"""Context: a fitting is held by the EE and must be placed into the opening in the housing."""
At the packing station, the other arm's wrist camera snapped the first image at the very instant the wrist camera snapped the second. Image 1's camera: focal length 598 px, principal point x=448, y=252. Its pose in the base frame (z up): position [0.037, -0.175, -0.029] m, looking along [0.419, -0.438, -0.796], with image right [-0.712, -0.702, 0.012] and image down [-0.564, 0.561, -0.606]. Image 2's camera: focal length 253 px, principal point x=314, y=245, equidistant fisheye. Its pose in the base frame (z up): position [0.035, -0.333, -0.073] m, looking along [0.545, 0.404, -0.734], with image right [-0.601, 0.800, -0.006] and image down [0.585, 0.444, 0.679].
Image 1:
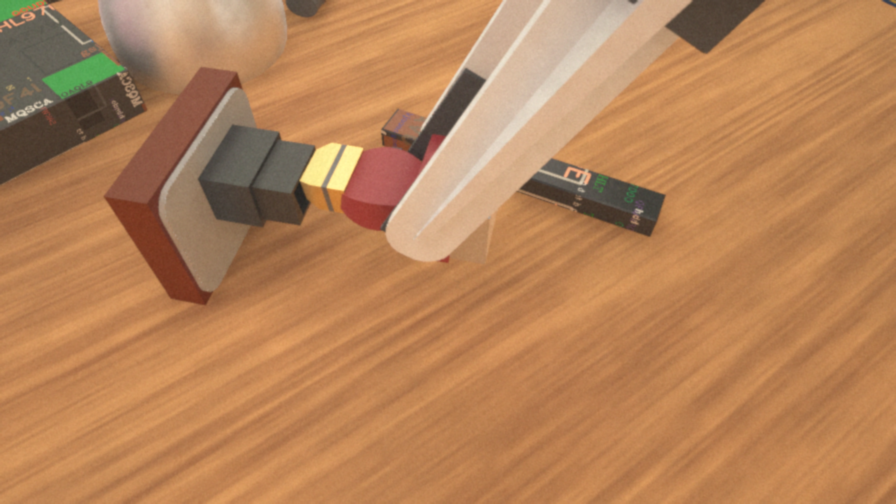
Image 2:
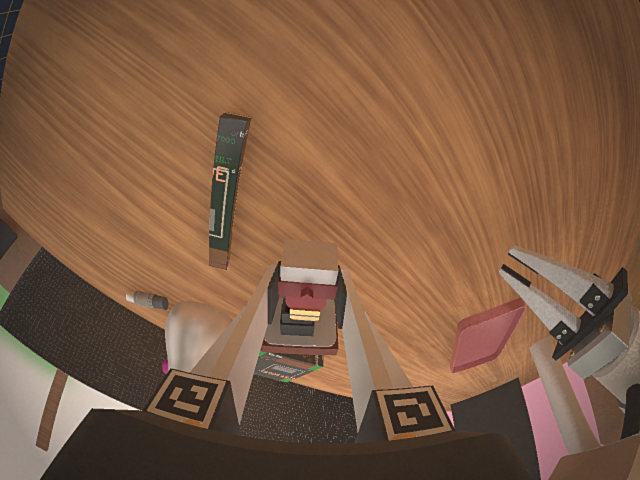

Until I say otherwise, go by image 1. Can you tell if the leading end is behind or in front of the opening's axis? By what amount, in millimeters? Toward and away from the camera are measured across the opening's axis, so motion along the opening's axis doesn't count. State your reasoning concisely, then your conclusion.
Image 1: leading end at x=310, y=175, opening at x=307, y=185
Image 2: leading end at x=304, y=314, opening at x=298, y=305
Let g be the gap along the axis, d the offset away from image 1's camera, and s the offset downward in image 1
s ≈ -3.4 mm
In image 1 it looks 0.6 mm out along the axis: 0.94 g + 0.35 d = 0.6
In image 2 it looks 4.9 mm across the axis (right is positive): -0.65 d + 0.76 s = 4.9
Solving: g = 4.9 mm, d = -11.5 mm
Answer: 11.5 mm in front

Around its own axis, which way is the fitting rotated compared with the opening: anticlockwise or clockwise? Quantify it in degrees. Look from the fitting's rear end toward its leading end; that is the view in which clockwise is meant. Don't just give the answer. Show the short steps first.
Across its leading end, its midline runs from x=302, y=191 to x=318, y=161
Matched to the opening, that would run from x=303, y=191 to x=318, y=160
So it's rolled about 2° clockwise
Answer: 2 deg clockwise

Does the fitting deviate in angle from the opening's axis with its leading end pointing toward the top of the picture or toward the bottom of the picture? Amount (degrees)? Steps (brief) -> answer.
Leading end at x=310, y=175
30 mm back along its center line: x=398, y=191
If it were straight, that would be at x=399, y=190
The difference has a component of 1.0 px toward the bottom of the picture
At about 3.1 px/mm, that's 1.0 / 3.1 = 0.3 mm
Its rear end leans asin(0.3 / 30) = 1° that way, so its leading end points toward the top of the picture
Answer: 1 deg up

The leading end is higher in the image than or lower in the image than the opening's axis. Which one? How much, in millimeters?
3.4 mm higher
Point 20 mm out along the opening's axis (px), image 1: x=362, y=194
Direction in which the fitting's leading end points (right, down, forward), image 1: [-0.98, -0.18, 0.12]
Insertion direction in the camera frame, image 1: [-0.98, -0.17, 0.11]
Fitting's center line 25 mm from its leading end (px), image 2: x=306, y=294
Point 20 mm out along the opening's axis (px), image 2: x=298, y=289
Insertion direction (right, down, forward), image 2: [-0.07, 0.73, 0.68]
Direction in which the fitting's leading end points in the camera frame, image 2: [-0.08, 0.73, 0.68]
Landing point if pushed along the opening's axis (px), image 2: x=304, y=317
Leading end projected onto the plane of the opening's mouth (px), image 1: x=296, y=173
